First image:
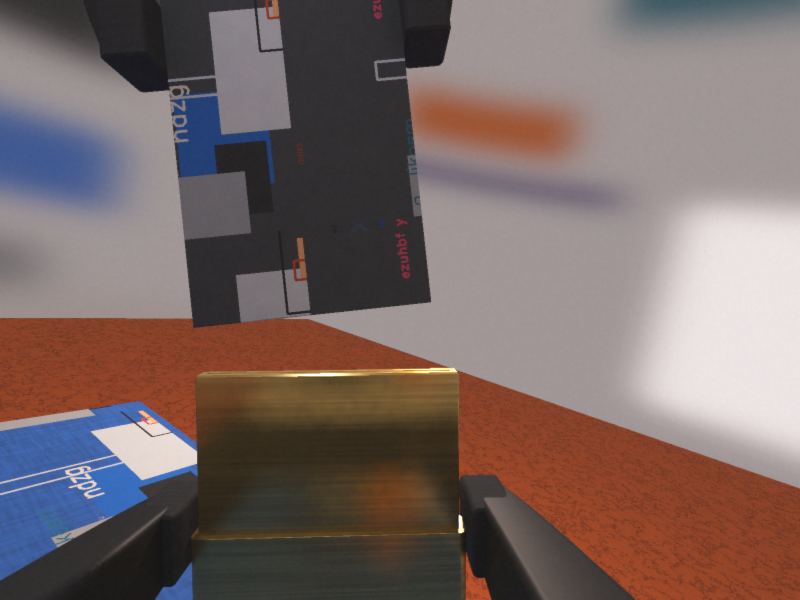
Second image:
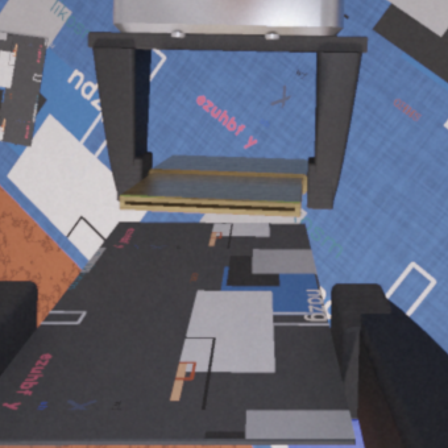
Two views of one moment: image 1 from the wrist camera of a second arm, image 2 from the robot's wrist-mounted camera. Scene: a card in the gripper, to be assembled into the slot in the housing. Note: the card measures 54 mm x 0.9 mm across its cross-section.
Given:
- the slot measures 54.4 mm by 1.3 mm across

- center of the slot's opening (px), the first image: (329, 371)
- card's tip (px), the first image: (313, 314)
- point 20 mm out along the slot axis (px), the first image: (328, 283)
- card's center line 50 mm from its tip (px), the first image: (290, 98)
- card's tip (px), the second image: (212, 223)
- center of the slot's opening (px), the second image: (208, 206)
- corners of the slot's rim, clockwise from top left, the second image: (127, 200), (292, 207), (292, 211), (127, 205)
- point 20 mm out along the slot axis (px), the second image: (194, 225)
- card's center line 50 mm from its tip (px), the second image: (190, 309)
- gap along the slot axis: 12.8 mm
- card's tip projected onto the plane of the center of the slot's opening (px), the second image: (220, 211)
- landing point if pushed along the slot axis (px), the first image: (314, 370)

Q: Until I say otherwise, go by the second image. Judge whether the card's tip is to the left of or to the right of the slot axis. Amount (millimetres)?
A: right, 3.6 mm

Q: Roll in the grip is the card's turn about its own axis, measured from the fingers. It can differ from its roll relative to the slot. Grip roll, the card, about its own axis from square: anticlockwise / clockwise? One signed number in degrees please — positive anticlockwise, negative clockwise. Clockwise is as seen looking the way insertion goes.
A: 0

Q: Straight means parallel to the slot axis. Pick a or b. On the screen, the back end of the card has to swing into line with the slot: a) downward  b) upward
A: b

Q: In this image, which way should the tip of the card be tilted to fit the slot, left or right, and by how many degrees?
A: Right, 6 degrees

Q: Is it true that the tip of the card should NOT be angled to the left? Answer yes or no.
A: yes

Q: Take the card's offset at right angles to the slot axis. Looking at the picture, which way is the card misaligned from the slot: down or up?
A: Down

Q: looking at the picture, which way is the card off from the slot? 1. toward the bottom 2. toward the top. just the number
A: 1
